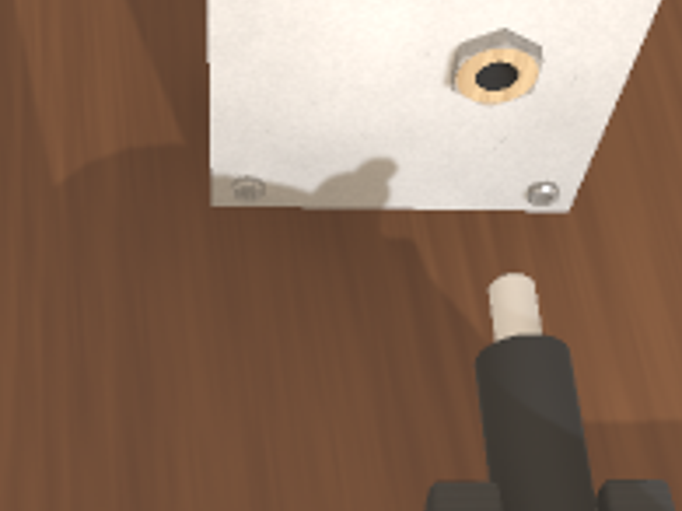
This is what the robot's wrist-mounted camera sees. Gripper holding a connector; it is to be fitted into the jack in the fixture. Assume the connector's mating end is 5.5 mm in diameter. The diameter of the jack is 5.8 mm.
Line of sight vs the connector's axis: 55 degrees
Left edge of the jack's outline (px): (475, 79)
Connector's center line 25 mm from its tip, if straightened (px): (533, 475)
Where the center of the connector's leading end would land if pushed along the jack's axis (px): (485, 70)

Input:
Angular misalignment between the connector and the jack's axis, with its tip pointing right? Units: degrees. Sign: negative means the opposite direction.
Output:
-1
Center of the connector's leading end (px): (510, 282)
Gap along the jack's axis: 32.2 mm
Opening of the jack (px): (497, 76)

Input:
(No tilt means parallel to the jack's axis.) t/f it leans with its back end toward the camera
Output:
true

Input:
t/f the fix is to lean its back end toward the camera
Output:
false

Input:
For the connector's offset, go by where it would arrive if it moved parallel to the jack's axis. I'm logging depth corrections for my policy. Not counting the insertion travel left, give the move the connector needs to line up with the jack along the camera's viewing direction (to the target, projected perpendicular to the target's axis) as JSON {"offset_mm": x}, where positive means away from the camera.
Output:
{"offset_mm": 1.5}
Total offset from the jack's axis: 2.0 mm
